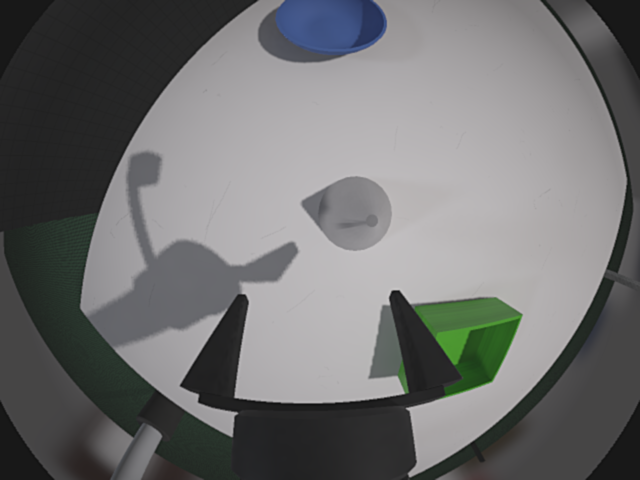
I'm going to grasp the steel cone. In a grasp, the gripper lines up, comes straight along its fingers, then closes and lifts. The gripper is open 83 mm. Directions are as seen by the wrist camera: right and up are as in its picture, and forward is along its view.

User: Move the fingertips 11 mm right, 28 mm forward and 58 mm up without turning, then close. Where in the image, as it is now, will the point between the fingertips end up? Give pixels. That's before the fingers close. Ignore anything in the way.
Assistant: [334, 203]

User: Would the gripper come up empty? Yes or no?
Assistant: Yes

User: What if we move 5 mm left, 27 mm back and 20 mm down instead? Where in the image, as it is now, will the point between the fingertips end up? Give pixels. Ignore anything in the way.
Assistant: [308, 352]

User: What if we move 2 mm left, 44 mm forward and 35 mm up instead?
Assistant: [316, 237]

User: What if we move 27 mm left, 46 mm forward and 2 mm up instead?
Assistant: [284, 279]

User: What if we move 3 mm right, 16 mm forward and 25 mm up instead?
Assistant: [323, 252]

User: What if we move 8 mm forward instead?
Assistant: [318, 294]

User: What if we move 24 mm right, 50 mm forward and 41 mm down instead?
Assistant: [348, 329]

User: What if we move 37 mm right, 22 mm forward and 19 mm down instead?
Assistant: [372, 315]

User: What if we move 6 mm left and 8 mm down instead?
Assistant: [308, 311]
